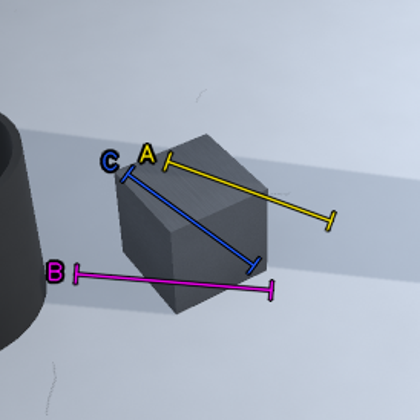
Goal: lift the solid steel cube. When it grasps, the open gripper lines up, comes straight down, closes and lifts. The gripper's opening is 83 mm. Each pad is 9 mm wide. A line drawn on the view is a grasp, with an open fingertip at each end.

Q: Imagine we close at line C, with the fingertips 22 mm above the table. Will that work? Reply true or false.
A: true
